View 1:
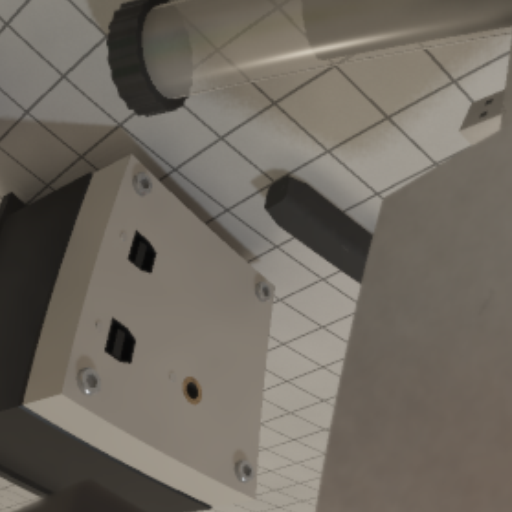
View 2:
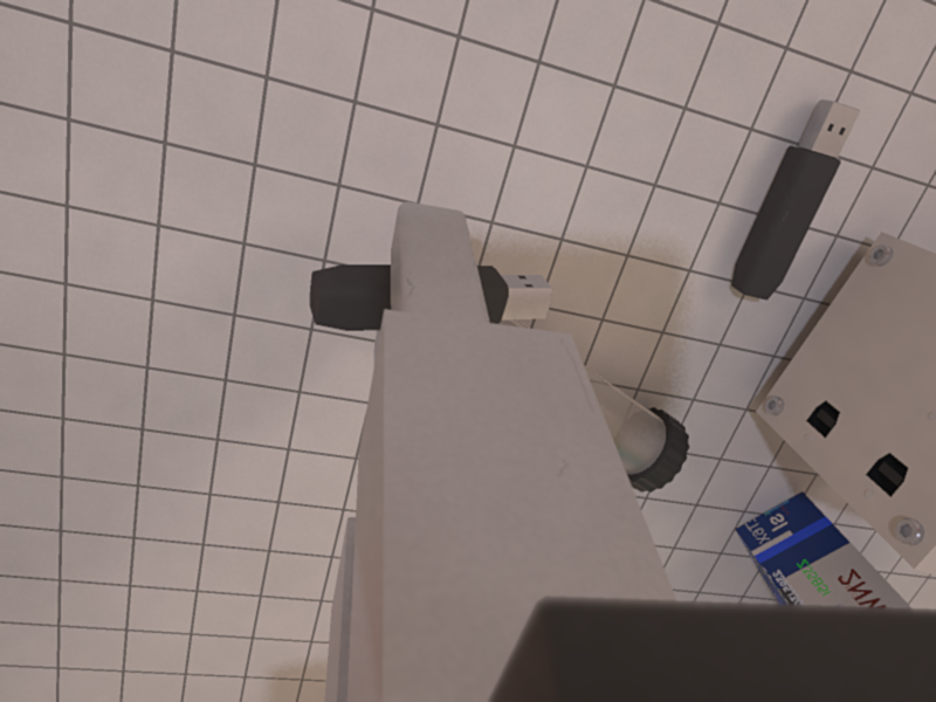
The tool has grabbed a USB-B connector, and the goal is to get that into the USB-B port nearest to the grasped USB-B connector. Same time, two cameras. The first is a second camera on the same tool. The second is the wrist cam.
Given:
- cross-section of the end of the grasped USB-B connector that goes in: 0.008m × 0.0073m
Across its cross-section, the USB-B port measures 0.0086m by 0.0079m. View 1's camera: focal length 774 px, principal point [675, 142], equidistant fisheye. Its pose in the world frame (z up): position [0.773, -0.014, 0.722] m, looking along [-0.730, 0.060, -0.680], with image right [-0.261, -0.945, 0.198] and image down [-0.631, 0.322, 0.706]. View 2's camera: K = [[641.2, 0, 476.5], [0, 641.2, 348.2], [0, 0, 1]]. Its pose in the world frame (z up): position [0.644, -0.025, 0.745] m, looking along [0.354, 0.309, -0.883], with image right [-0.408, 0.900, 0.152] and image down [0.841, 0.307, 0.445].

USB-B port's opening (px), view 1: [142, 253]
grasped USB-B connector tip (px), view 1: [476, 130]
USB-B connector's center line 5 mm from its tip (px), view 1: [495, 122]
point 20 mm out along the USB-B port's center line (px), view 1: [201, 230]
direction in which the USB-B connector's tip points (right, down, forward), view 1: [-0.86, 0.28, 0.42]
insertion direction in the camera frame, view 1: [-0.94, 0.32, 0.06]
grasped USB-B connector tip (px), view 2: [543, 295]
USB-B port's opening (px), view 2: [824, 417]
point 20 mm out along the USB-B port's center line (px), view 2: [767, 396]
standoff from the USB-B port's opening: 87.3 mm
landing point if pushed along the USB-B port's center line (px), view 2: [825, 403]
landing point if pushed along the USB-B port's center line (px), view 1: [154, 253]

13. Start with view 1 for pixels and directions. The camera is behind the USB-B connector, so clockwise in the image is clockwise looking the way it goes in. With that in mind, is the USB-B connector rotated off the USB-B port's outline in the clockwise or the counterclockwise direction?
It's rotated off in the clockwise direction.

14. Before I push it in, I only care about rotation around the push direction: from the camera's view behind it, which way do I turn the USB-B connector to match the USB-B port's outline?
Counterclockwise

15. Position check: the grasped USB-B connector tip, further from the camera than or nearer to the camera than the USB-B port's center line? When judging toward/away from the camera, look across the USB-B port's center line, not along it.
further

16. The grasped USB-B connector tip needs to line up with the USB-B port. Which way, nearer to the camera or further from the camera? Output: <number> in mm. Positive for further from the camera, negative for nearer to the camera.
-3.9

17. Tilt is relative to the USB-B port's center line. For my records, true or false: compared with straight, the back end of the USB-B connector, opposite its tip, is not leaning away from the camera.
True

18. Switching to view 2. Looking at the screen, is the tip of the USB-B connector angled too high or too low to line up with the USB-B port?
Too high
